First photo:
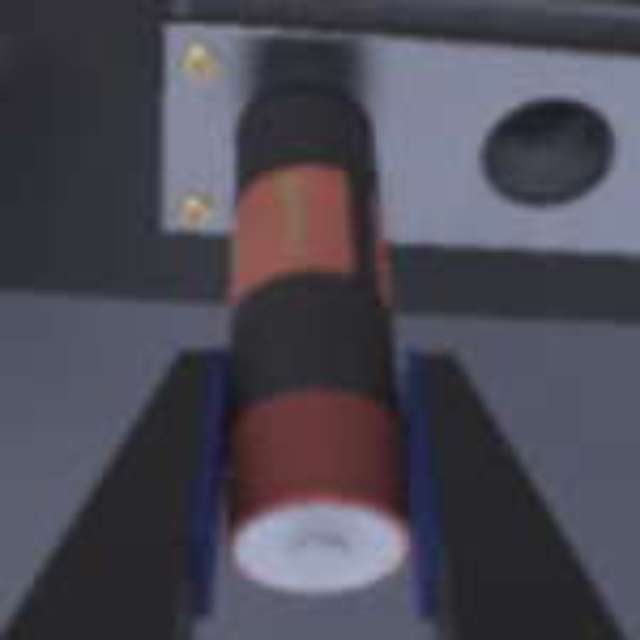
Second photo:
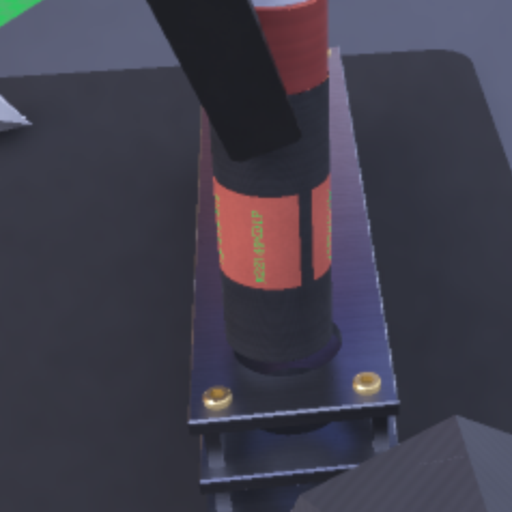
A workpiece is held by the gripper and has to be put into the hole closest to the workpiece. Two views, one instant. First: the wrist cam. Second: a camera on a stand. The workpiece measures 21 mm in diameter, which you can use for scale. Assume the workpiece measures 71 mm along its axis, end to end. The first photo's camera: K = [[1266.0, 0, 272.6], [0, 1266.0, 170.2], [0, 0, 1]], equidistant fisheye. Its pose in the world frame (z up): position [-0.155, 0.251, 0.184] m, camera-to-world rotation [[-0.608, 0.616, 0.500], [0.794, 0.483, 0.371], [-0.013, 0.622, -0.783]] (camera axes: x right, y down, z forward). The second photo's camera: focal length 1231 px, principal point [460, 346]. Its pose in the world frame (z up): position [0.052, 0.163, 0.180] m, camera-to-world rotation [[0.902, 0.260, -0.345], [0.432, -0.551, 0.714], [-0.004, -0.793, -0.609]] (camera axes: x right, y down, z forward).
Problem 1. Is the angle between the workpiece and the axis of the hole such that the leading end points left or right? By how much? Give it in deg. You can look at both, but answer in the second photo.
3 deg left
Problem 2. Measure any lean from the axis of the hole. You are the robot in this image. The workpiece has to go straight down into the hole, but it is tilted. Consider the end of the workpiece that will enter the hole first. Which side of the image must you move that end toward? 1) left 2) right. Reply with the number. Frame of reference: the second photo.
2
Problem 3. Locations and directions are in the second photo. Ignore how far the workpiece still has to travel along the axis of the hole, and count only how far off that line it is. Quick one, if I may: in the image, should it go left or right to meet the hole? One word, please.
right
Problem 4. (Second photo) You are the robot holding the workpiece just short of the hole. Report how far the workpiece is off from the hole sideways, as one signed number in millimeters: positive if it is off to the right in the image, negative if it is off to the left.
-1 mm
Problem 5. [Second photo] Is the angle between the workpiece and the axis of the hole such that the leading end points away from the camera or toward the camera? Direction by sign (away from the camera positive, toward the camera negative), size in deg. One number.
-1
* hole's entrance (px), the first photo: [304, 140]
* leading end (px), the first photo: [305, 143]
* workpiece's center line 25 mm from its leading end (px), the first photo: [309, 263]
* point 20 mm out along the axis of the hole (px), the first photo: [305, 226]
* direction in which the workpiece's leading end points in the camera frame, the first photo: [-0.01, -0.67, 0.75]
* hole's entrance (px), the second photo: [287, 342]
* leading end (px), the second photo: [279, 332]
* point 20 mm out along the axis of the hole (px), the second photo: [278, 258]
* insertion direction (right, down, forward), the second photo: [0.00, 0.79, 0.61]
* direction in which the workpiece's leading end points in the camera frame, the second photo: [-0.05, 0.81, 0.58]
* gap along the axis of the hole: 3 mm
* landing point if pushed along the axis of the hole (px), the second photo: [280, 343]
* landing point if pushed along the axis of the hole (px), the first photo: [305, 132]
